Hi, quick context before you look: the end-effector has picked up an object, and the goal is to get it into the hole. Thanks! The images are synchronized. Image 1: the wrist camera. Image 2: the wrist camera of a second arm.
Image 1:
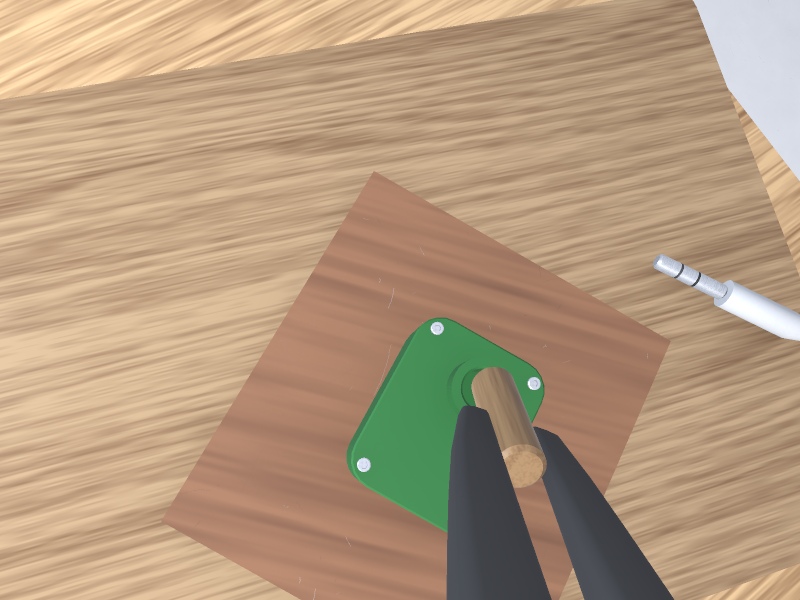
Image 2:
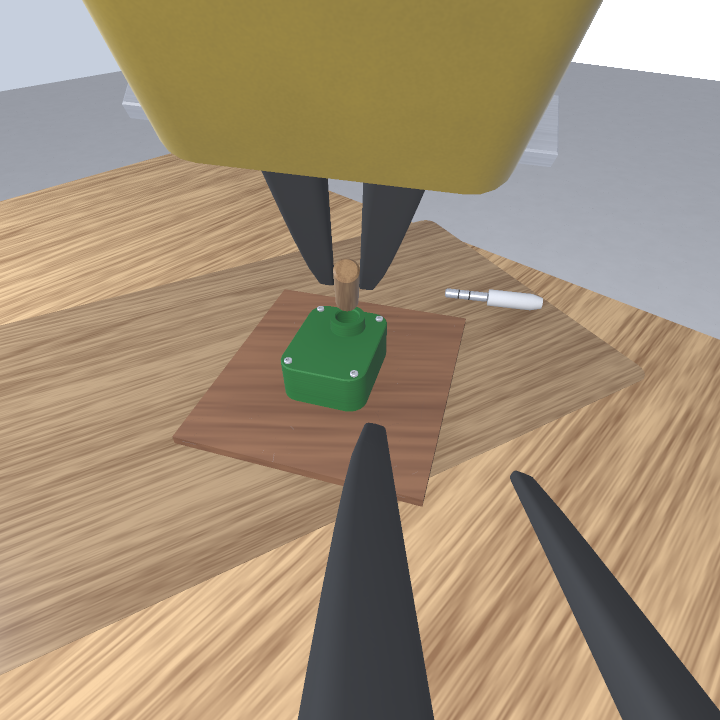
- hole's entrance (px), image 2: (347,315)
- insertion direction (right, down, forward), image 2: [0.01, 0.75, 0.66]
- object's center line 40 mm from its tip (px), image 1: (520,466)
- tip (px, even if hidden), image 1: (492,383)

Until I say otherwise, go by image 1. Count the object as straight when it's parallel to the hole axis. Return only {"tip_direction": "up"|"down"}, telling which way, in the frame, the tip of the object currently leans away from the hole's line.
{"tip_direction": "up"}

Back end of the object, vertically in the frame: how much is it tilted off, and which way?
31°, down

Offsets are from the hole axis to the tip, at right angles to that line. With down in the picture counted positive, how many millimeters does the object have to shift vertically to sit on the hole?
0.9 mm

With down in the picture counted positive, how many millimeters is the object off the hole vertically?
-0.9 mm
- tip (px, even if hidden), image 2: (347,301)
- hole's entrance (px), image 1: (483,389)
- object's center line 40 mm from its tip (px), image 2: (346,270)

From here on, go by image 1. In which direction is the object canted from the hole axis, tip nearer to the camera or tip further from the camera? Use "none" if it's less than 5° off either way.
further

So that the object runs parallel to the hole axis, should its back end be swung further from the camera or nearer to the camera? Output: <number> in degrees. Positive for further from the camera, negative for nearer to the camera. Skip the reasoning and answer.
15
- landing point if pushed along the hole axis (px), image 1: (483,385)
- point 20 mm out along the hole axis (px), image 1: (502,384)
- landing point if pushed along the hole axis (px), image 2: (347,314)
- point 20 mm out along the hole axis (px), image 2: (346,285)

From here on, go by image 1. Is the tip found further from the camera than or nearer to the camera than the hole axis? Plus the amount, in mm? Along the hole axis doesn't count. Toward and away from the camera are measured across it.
further, 0.5 mm
